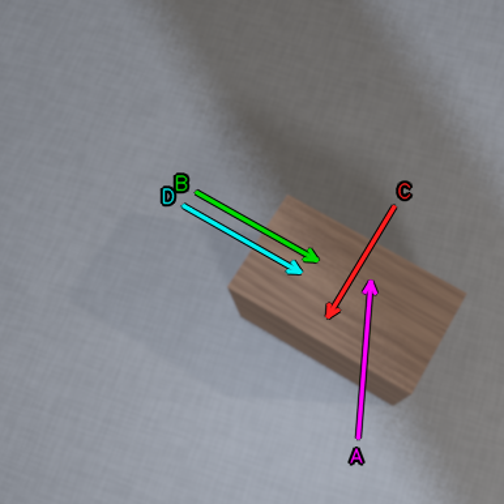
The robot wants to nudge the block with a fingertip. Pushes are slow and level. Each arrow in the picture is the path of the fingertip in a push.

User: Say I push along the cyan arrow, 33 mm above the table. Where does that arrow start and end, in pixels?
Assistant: From (183, 206) to (299, 271)

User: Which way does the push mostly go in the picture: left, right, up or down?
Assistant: right

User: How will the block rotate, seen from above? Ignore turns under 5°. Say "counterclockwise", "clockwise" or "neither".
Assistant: neither
